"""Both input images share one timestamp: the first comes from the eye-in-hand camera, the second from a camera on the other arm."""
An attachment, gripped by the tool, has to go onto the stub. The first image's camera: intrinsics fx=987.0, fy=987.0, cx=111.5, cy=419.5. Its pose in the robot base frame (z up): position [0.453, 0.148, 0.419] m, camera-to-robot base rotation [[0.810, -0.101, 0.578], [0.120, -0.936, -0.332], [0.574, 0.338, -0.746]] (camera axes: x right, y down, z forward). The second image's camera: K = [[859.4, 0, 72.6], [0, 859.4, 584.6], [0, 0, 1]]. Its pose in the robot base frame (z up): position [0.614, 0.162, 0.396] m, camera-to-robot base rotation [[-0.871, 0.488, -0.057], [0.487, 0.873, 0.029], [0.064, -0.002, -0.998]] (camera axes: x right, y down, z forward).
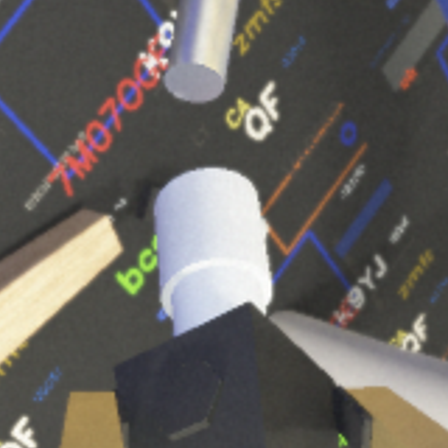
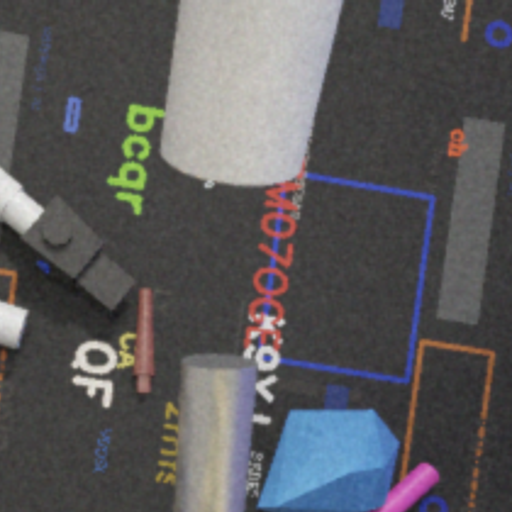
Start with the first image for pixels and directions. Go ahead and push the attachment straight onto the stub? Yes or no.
No. Swing the attachment's rear end 11.7° to the left and 15.3° away from the viewer, pivoting on its leading end. Shift the attachment 6 mm to the left and 3 mm away from the viewer. Then slide it straight on.
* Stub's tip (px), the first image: (193, 83)
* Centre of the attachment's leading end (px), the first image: (205, 206)
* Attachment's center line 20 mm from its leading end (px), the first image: (216, 297)
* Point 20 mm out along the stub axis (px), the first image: (176, 179)
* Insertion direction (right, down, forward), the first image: [0.18, -0.94, 0.30]
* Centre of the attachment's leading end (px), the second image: (229, 160)
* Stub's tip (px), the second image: (219, 361)
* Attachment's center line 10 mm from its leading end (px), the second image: (247, 68)
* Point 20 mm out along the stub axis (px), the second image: (231, 209)
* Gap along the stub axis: 26 mm
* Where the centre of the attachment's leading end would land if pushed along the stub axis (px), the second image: (214, 370)
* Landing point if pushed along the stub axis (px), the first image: (227, 78)
